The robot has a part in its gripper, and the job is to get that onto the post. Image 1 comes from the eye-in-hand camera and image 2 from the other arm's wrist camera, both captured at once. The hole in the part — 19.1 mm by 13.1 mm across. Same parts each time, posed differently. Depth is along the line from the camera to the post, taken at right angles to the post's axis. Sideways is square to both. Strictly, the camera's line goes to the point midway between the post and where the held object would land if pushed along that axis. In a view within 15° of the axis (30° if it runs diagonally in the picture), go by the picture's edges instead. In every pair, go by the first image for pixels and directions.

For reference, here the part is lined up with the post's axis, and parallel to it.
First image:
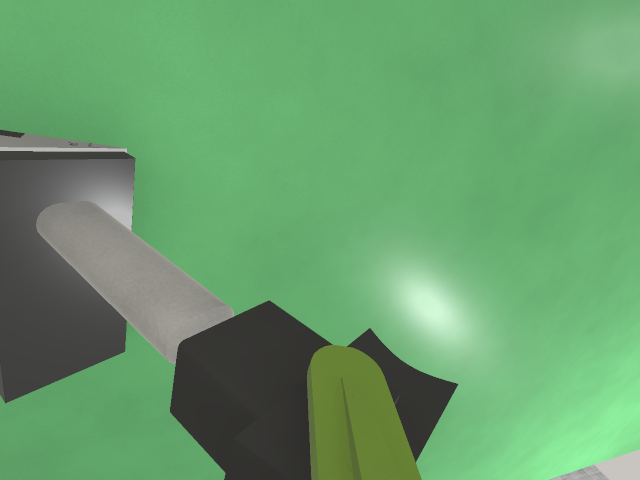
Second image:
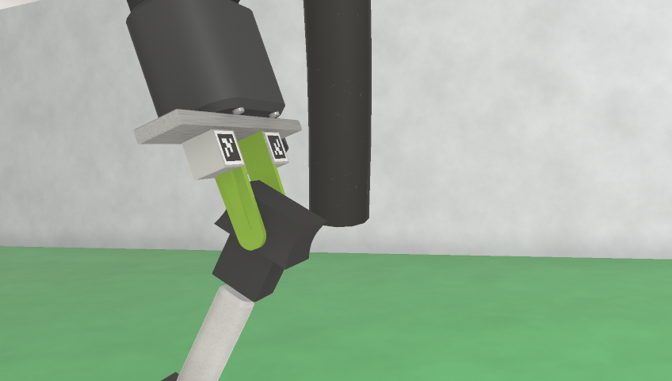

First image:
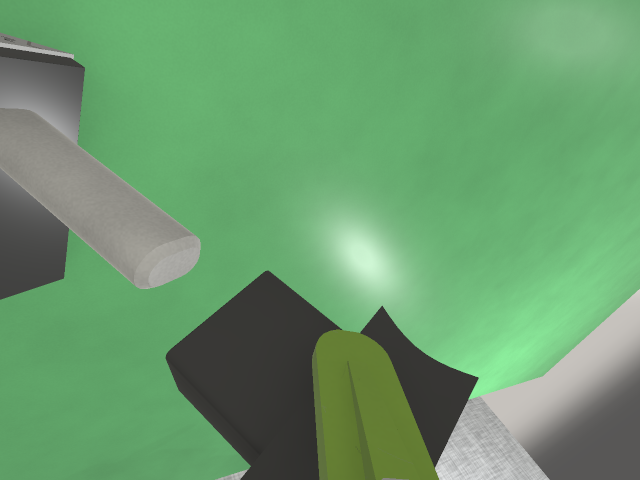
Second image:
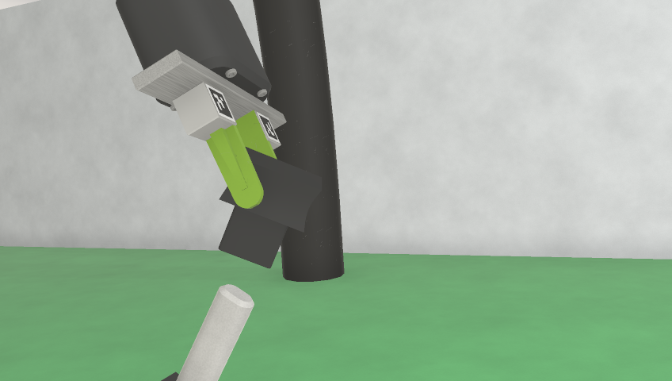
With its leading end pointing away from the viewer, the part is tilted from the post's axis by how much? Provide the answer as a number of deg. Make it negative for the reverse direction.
+2.3

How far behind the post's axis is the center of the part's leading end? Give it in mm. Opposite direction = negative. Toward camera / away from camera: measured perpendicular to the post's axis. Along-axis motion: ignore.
-2.9
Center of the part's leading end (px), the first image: (223, 329)
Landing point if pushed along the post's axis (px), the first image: (158, 274)
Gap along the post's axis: 19.7 mm

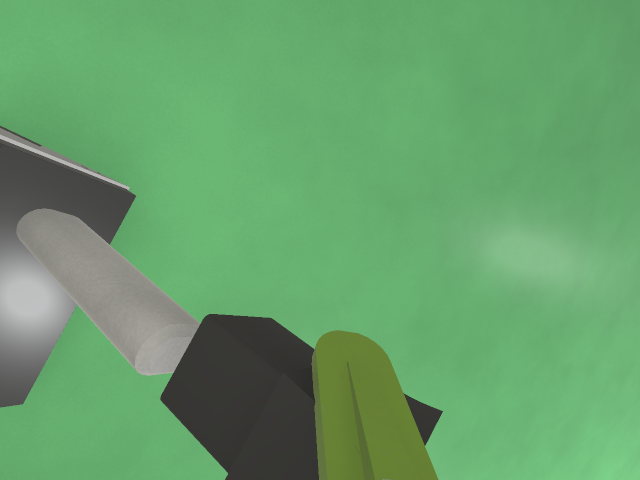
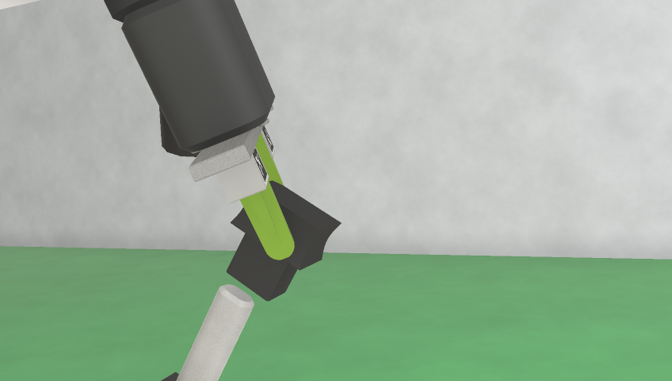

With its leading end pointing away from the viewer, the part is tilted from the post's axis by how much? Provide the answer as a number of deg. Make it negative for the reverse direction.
-1.5

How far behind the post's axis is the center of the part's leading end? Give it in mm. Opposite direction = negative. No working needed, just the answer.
+1.3
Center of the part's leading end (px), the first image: (223, 353)
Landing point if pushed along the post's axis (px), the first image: (202, 335)
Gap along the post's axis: 7.3 mm

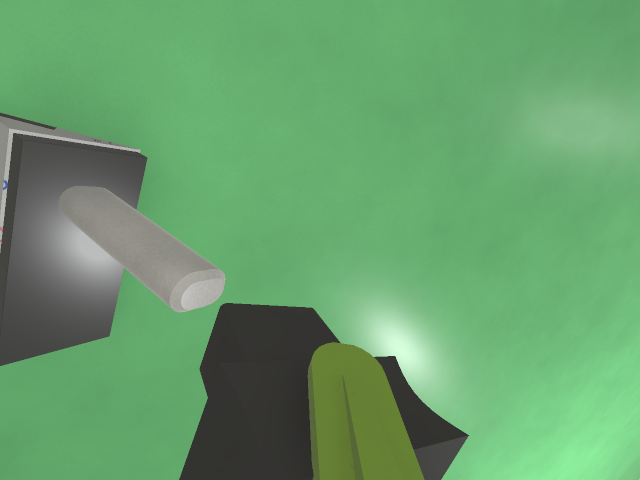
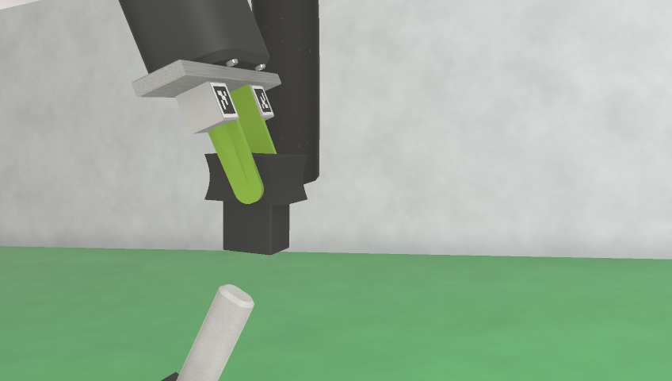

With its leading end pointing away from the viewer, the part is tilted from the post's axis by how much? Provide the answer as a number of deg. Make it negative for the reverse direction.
+20.2

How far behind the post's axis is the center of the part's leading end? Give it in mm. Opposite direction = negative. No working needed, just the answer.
-1.9
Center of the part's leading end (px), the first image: (259, 337)
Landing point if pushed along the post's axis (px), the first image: (200, 291)
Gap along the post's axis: 23.3 mm
